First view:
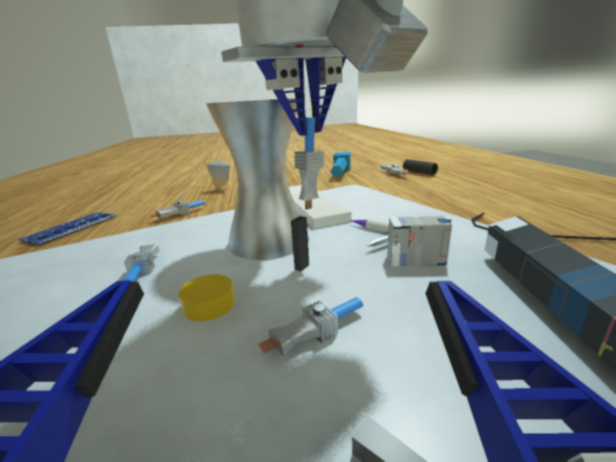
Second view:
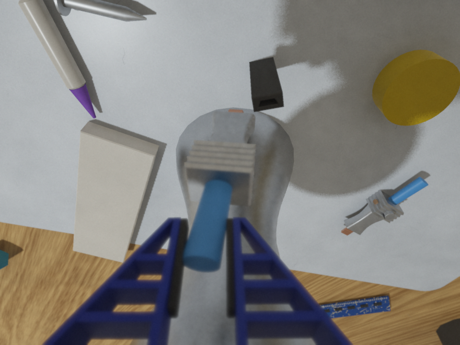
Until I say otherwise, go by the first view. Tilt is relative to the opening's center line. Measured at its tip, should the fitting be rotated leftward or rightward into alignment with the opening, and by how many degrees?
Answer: Rightward, 4°
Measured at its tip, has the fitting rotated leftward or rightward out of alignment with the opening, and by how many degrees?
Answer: Leftward, 4°
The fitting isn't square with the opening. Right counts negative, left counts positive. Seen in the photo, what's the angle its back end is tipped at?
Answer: -4°
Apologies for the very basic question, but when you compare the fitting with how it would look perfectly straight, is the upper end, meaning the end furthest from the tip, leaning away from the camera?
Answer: Yes
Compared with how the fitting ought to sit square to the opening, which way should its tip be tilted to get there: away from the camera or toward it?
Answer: Away from the camera
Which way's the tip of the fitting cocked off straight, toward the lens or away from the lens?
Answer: Toward
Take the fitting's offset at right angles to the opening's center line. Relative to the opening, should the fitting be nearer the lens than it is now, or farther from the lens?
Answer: Nearer
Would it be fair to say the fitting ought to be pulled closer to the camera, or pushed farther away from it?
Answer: pulled
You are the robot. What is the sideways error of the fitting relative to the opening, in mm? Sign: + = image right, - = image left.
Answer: +8 mm
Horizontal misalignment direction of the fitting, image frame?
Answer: right
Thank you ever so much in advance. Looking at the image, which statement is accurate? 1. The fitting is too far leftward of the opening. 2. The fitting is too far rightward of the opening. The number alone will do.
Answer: 2
